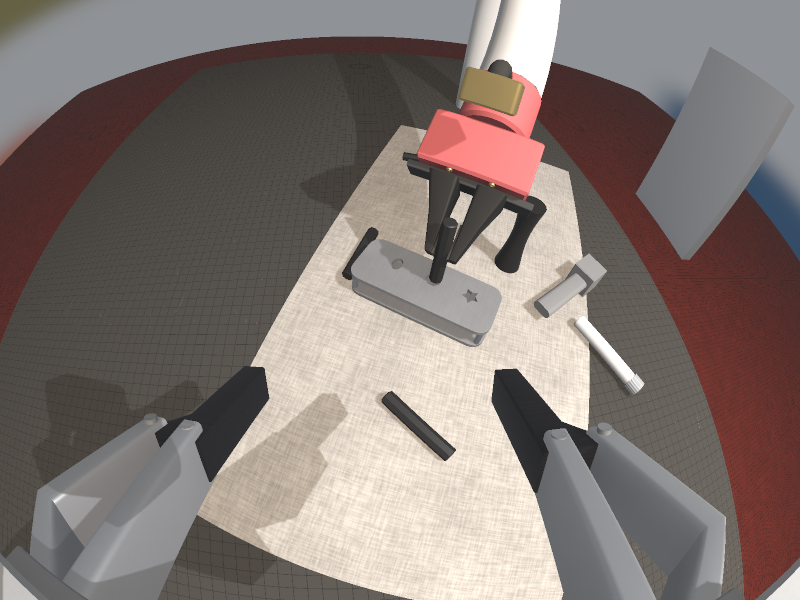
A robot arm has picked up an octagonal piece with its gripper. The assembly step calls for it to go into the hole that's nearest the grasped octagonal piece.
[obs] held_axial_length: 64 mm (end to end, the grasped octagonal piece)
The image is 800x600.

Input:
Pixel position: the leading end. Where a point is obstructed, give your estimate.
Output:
(435, 278)
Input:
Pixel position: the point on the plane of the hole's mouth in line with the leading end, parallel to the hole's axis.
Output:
(435, 280)
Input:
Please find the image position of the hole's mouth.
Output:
(433, 279)
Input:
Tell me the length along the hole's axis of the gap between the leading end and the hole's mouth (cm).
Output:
0.2 cm
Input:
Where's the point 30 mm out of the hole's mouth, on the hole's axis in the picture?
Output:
(439, 255)
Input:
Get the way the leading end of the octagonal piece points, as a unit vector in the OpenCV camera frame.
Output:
[-0.09, 0.58, 0.81]
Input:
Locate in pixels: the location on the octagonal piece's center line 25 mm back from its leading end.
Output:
(440, 259)
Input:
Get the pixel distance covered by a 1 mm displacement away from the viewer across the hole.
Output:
0.9
